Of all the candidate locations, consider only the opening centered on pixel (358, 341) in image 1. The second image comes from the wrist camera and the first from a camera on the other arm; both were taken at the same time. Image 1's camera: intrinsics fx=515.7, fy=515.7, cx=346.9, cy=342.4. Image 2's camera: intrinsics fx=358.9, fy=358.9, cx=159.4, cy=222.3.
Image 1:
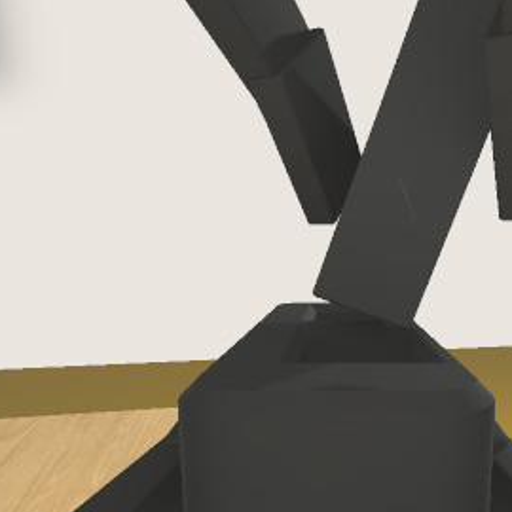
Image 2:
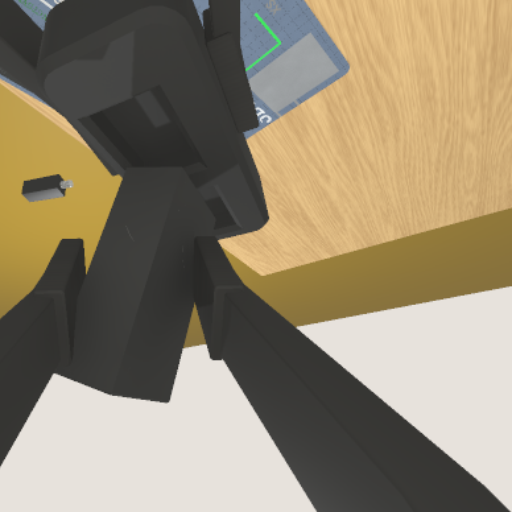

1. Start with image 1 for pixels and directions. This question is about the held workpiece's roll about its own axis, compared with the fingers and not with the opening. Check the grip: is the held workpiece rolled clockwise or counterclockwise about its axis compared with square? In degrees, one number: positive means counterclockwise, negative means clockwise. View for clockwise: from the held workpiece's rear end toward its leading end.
+29
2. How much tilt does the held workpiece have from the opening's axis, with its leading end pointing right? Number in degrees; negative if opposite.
-20
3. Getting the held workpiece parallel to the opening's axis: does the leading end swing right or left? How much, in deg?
Right, 20 deg
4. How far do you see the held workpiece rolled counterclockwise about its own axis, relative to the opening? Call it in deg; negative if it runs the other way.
0
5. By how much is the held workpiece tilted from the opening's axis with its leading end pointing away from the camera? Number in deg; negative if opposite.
+1
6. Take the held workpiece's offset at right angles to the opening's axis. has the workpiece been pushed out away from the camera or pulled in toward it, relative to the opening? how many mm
pushed out away from the camera, 19.2 mm
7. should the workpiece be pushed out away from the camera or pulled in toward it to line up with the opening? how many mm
pulled in toward the camera, 19.2 mm
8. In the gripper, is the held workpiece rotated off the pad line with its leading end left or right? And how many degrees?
Left, 19 deg
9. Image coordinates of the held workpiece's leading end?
(357, 303)
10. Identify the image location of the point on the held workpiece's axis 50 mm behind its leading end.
(449, 61)
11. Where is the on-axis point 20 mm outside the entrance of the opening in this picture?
(359, 224)
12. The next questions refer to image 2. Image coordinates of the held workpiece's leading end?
(174, 193)
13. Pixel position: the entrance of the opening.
(149, 146)
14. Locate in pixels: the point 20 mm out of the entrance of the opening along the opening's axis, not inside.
(151, 204)
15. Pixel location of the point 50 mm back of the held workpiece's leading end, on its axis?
(126, 350)
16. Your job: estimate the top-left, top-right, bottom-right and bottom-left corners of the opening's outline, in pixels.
(88, 121), (155, 93), (200, 167), (144, 184)
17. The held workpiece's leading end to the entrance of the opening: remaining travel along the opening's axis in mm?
4.8 mm
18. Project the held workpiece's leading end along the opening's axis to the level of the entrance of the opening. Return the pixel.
(173, 181)
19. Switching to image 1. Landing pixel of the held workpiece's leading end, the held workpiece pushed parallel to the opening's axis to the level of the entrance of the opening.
(357, 325)
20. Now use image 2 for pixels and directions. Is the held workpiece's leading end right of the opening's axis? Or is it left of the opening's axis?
Right
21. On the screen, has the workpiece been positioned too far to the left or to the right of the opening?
It has been positioned too far to the right.
